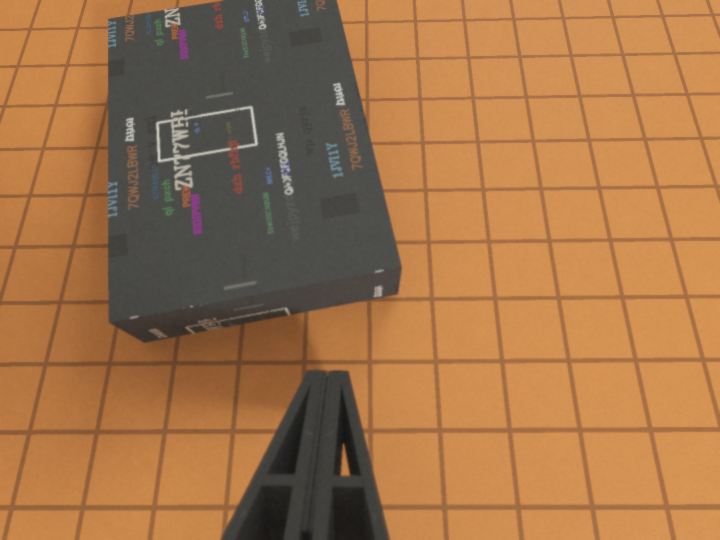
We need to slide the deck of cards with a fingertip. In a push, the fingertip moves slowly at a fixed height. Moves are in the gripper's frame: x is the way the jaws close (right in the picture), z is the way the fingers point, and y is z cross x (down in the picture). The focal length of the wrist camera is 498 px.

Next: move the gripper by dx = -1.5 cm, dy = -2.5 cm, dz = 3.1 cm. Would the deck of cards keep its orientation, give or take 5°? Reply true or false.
true
